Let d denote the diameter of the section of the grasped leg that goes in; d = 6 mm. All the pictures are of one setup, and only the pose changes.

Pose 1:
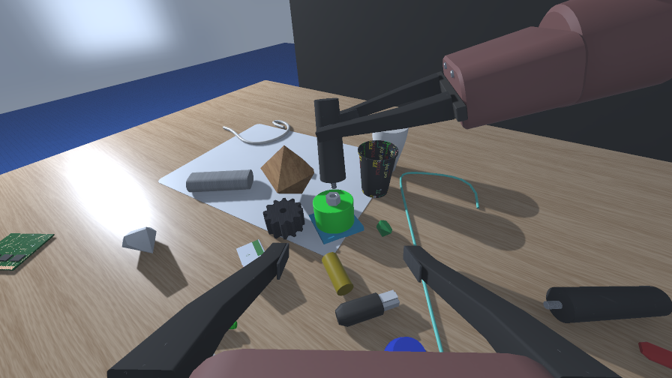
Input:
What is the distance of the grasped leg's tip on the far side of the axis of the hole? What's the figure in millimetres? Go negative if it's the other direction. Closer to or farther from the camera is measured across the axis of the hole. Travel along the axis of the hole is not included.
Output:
-4

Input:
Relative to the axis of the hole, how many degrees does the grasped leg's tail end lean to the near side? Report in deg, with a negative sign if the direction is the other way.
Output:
-10
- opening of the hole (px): (332, 195)

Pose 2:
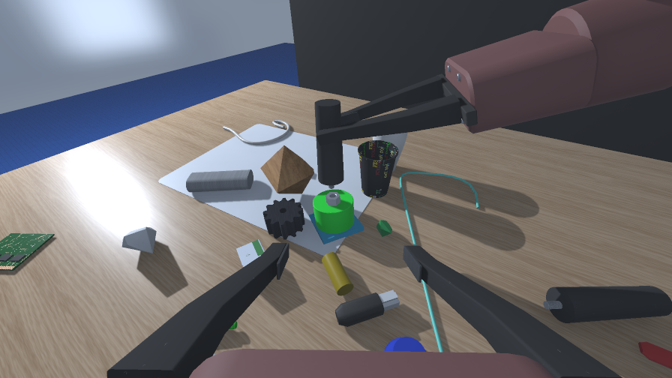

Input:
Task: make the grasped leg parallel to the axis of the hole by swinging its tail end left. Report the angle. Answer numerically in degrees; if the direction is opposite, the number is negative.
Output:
2

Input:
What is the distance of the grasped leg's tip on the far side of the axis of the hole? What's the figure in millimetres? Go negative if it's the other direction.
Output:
-2

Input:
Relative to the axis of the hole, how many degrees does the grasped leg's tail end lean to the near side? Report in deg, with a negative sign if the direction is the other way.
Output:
1
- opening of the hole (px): (332, 195)

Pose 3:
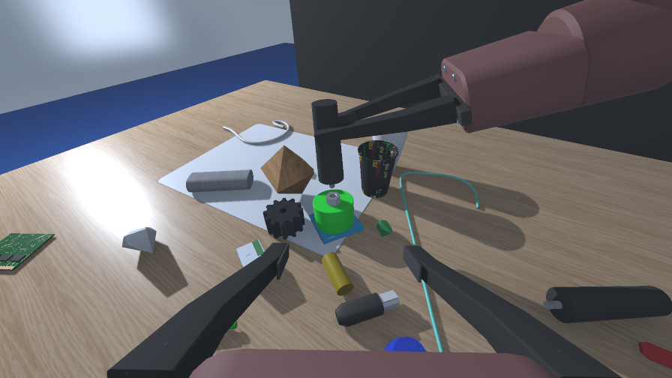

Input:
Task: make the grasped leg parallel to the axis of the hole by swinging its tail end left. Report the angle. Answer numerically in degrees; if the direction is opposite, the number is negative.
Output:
0

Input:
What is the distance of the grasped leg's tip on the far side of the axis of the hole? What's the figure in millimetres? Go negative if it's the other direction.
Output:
0

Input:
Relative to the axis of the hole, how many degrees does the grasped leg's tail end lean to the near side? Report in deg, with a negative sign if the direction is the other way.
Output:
0
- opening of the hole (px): (332, 195)

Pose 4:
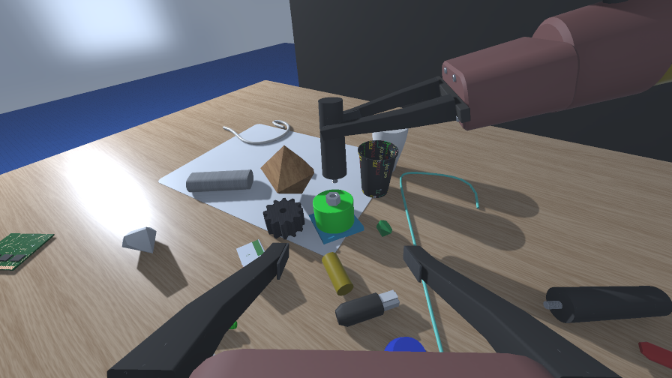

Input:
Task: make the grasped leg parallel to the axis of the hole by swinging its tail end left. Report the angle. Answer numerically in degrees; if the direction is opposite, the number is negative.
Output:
1

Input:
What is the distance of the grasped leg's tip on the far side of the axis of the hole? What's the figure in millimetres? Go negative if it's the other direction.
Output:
11

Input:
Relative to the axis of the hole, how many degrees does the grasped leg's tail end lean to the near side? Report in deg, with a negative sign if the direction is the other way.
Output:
0
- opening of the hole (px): (332, 195)

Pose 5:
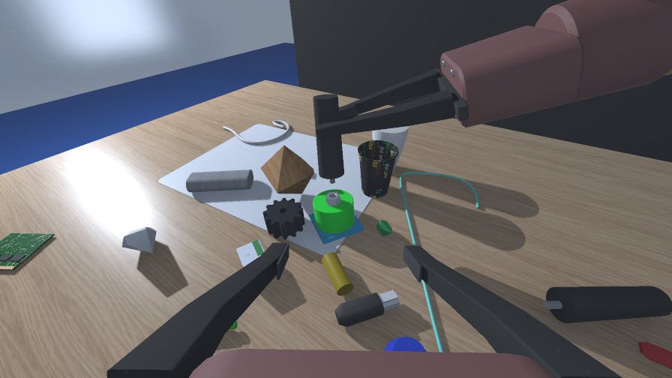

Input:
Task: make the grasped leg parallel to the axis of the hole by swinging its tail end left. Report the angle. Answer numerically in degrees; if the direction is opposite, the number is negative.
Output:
0

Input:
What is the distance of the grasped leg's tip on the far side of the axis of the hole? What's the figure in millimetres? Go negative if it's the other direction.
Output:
4

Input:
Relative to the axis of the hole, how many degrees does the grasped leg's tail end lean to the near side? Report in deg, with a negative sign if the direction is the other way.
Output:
-3
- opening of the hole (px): (332, 195)

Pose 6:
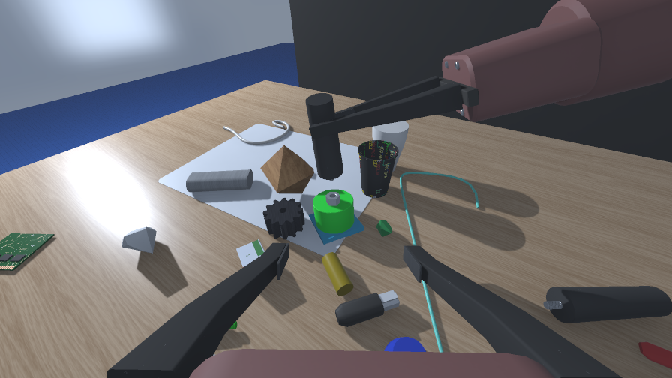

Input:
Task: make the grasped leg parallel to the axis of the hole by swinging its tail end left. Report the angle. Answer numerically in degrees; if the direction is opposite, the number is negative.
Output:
-3

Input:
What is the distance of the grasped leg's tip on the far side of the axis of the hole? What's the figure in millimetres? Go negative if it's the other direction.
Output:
2

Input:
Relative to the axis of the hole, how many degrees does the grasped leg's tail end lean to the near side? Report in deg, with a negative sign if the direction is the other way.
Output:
10
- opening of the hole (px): (332, 195)

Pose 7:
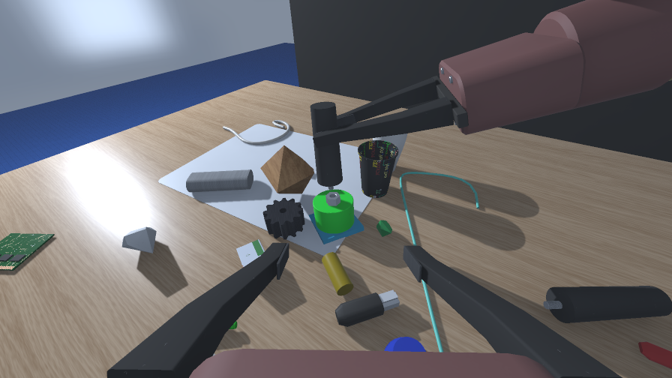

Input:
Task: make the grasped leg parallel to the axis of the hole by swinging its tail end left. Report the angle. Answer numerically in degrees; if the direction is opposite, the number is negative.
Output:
0

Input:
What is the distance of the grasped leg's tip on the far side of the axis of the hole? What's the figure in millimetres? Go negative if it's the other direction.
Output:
0

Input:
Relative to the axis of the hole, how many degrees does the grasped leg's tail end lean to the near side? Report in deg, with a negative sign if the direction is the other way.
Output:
0
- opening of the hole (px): (332, 195)

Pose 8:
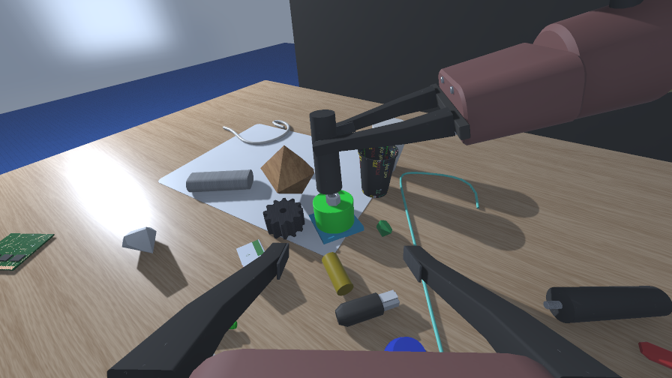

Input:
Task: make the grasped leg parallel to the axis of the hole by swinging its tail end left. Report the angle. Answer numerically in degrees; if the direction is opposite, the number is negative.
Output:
0

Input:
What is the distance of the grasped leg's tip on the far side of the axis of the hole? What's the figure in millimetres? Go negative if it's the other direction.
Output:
-6

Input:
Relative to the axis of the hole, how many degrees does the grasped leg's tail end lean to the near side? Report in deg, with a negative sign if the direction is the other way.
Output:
0
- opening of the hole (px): (332, 195)
